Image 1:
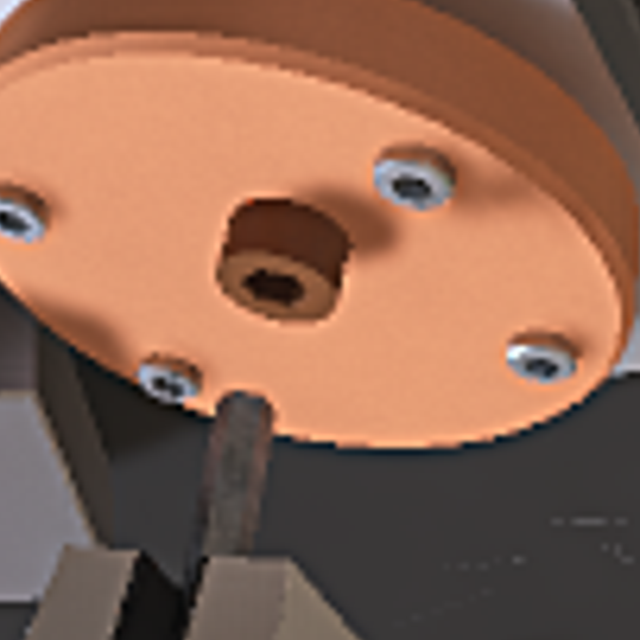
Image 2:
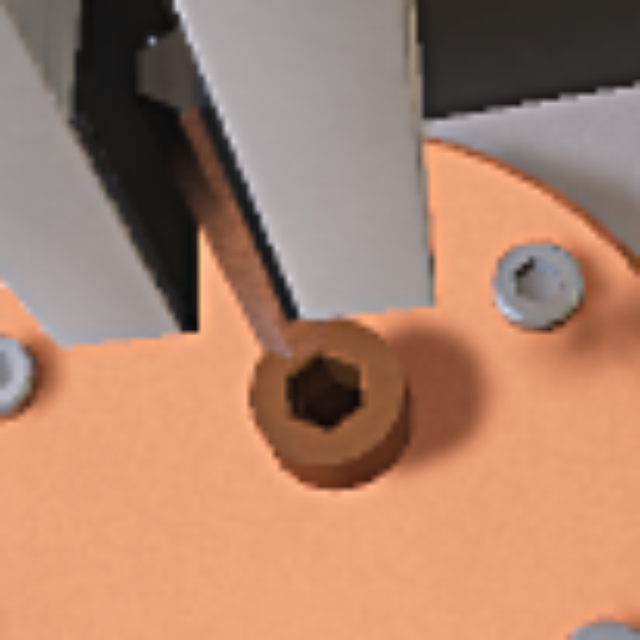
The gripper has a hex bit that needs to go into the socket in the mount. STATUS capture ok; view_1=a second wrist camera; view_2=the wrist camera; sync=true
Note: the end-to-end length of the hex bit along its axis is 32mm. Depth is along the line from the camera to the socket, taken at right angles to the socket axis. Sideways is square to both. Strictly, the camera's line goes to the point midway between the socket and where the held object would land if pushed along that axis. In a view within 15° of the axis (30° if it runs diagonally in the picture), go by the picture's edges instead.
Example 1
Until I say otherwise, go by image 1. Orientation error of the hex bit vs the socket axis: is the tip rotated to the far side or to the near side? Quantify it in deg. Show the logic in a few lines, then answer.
Tip at (248, 401)
10 mm back along its center line: (227, 509)
If it were straight, that would be at (223, 508)
The difference has a component of 0.4 px to the far side
At about 4.69 px/mm, that's 0.4 / 4.69 = 0.1 mm
Its rear end leans asin(0.1 / 10) = 1° that way, so its tip points to the near side
So: Near side, 1 deg
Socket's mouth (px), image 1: (276, 289)
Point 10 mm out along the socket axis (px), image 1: (251, 388)
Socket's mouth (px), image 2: (325, 390)
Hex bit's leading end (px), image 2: (294, 326)
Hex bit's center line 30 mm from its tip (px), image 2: (188, 88)
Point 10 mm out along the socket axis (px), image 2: (298, 335)
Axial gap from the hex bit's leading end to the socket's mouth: 11.2 mm
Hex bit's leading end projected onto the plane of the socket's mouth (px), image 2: (325, 389)
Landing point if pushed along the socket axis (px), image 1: (275, 289)
